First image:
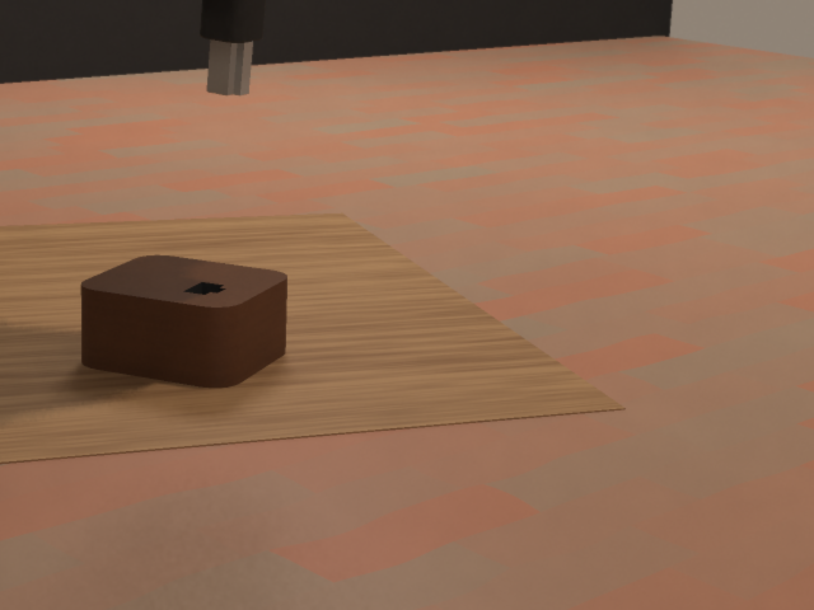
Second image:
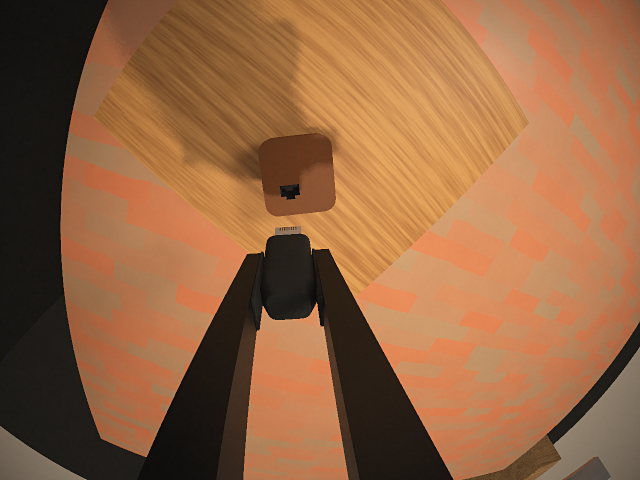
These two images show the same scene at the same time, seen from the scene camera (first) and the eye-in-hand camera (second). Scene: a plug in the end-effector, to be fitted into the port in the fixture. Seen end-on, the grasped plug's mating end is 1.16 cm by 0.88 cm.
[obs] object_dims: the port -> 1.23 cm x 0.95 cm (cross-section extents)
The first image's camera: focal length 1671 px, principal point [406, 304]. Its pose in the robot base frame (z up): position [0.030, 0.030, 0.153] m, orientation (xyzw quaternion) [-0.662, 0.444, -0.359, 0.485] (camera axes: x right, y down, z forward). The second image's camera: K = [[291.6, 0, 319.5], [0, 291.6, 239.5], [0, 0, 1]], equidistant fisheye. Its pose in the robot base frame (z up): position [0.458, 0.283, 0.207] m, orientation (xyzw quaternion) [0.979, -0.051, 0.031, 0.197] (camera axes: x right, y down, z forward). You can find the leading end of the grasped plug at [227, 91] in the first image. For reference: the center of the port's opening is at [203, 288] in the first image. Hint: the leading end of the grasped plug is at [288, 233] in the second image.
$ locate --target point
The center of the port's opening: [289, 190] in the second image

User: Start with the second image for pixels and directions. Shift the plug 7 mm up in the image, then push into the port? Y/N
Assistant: No. Tilt the plug's rear end 4° up in the image, pivoting on its tip. Turn it 3° counterclockwise, as seen from its rear end. Then make that move, and push it straight in.
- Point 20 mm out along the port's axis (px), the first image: [204, 221]
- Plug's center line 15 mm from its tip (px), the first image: [231, 38]
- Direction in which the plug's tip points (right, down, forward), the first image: [-0.11, 0.95, 0.28]
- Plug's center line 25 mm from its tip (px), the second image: [288, 260]
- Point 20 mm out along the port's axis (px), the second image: [289, 198]
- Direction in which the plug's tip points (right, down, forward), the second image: [-0.10, -0.44, 0.89]
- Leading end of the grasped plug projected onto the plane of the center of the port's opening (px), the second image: [290, 200]
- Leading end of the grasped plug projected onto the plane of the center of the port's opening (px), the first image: [224, 291]
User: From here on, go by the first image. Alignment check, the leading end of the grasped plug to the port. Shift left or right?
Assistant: Left
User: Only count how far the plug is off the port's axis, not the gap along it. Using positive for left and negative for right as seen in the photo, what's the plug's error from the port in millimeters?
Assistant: -6 mm
